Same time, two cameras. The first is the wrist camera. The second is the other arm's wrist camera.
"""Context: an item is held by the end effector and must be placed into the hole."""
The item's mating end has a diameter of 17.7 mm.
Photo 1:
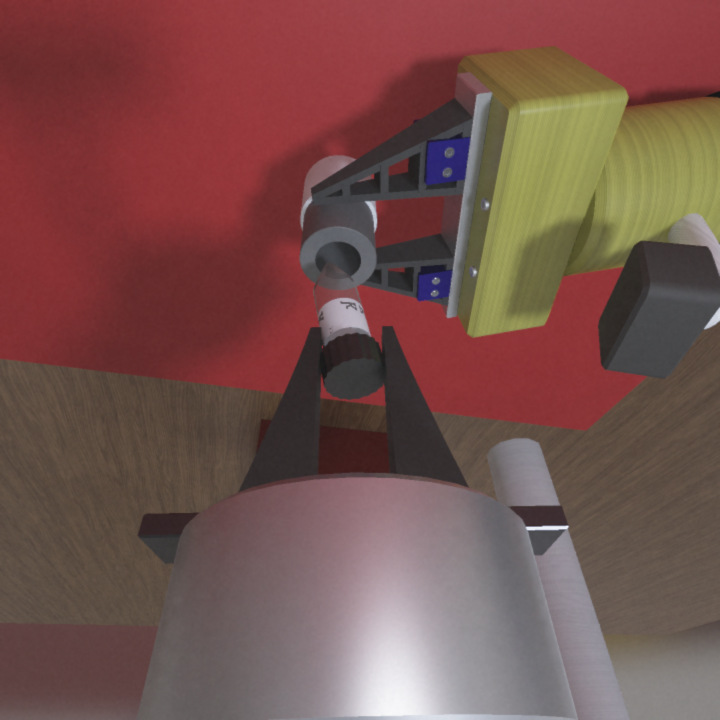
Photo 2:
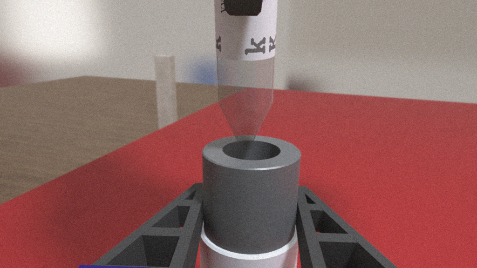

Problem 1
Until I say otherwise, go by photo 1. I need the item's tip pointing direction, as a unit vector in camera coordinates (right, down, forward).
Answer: [-0.19, -0.74, 0.64]

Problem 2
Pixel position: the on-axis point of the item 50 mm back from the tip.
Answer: (349, 351)

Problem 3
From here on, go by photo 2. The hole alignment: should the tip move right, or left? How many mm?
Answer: Right, 2 mm

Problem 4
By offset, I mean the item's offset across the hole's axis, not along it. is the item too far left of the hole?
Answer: yes

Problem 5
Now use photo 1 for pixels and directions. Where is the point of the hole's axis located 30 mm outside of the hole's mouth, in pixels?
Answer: (337, 308)

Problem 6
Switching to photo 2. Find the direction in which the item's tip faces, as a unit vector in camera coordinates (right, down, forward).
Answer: [0.00, 0.90, 0.44]

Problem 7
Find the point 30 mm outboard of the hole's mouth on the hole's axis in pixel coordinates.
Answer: (253, 57)

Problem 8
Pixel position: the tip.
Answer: (245, 144)

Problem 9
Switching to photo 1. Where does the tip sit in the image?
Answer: (329, 266)

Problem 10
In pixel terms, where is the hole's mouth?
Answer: (338, 261)

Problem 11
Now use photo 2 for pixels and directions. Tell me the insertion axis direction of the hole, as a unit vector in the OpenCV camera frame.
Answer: [-0.02, 0.96, 0.29]

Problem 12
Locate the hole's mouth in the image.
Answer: (251, 149)

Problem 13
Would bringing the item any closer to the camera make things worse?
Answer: No

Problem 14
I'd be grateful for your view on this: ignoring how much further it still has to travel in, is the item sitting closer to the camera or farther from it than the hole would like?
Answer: farther

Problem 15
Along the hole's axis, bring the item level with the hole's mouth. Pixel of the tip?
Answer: (245, 145)

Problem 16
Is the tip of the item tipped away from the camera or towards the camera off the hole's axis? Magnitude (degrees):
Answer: Away, 9°

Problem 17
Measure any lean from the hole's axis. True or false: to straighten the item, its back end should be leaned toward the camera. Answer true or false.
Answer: false

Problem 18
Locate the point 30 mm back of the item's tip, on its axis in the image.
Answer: (245, 57)

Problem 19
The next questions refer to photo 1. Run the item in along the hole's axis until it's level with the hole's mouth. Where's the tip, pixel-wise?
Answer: (329, 265)
